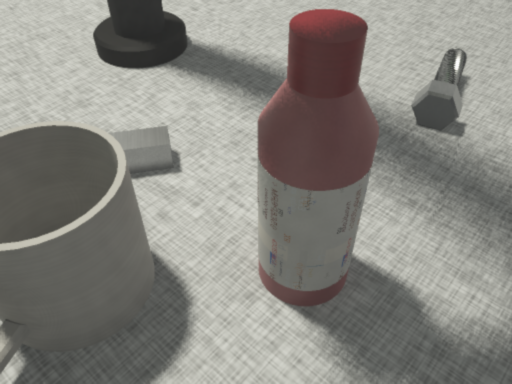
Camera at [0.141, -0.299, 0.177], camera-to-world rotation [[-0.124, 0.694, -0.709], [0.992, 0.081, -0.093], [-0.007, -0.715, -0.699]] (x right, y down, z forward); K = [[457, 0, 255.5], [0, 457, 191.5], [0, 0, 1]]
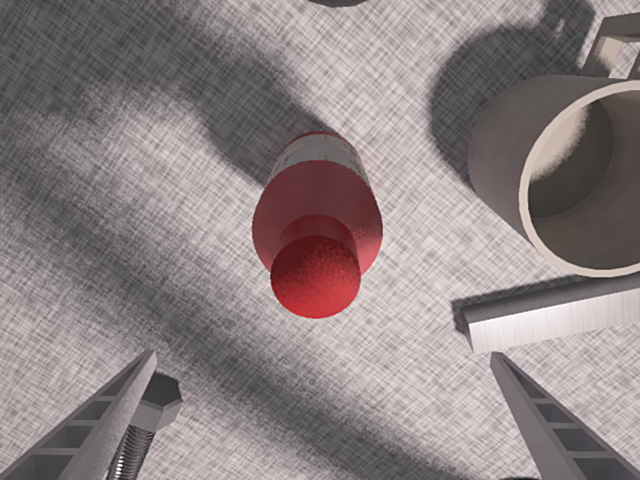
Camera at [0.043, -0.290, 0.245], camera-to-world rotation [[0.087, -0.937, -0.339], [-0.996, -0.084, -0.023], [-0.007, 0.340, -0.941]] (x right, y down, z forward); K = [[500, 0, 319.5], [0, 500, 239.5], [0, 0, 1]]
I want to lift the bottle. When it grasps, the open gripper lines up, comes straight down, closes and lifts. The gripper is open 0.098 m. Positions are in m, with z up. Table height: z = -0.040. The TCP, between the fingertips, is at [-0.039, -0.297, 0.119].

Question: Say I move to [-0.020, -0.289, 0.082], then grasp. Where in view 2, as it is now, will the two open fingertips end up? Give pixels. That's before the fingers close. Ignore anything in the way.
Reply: [165, 249] and [446, 250]

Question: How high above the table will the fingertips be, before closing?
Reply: 0.122 m

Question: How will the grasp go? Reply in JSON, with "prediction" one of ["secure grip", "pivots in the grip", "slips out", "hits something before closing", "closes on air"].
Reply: {"prediction": "secure grip"}

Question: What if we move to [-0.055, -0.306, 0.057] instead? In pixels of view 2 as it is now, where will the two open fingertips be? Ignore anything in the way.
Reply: [224, 309] and [456, 310]

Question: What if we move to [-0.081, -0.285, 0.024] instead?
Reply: [194, 321] and [390, 322]
